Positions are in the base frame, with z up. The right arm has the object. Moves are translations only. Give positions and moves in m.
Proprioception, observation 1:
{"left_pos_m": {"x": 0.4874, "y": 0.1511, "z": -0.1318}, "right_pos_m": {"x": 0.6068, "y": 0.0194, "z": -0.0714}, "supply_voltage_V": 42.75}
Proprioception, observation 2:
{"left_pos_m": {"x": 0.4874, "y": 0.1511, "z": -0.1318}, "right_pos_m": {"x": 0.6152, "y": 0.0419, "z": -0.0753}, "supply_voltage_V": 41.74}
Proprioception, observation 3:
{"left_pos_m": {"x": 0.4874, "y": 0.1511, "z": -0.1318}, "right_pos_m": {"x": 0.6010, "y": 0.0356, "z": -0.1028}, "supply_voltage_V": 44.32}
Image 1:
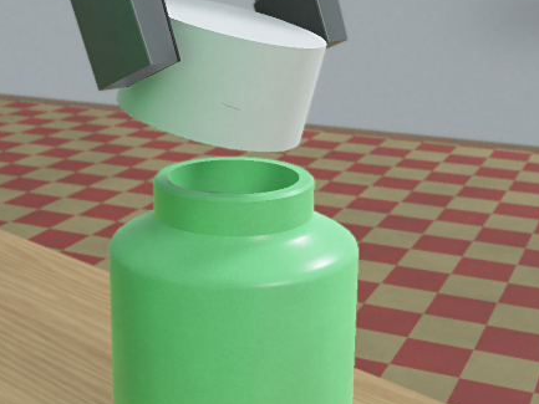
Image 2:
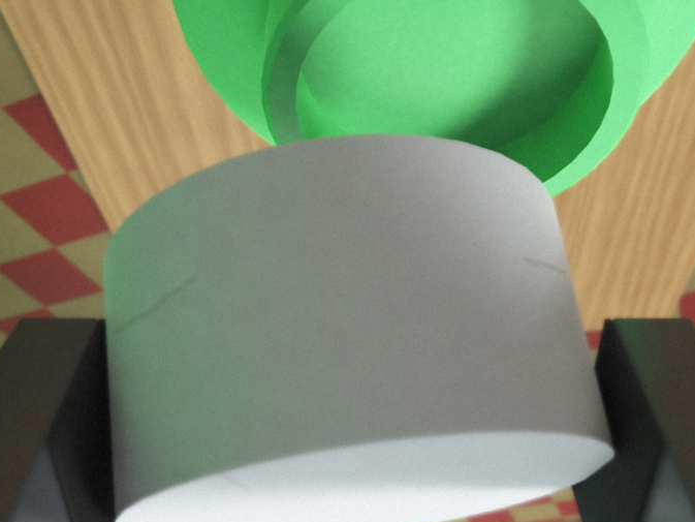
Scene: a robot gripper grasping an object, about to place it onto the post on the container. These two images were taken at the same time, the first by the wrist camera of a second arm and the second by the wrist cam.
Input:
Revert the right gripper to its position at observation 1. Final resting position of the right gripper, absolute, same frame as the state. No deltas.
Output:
{"x": 0.6068, "y": 0.0194, "z": -0.0714}
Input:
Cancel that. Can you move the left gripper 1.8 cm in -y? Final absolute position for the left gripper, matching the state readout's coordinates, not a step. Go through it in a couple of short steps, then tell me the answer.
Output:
Now at {"x": 0.4874, "y": 0.1511, "z": -0.1318}
Move by {"x": 0.0000, "y": -0.0180, "z": 0.0000}
x: 0.4874 + 0.0000 = 0.4874
y: 0.1511 - 0.0180 = 0.1331
z: -0.1318 + 0.0000 = -0.1318
Answer: {"x": 0.4874, "y": 0.1331, "z": -0.1318}
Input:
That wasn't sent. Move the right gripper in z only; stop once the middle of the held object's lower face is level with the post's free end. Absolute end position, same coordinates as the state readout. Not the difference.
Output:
{"x": 0.6010, "y": 0.0356, "z": -0.1226}
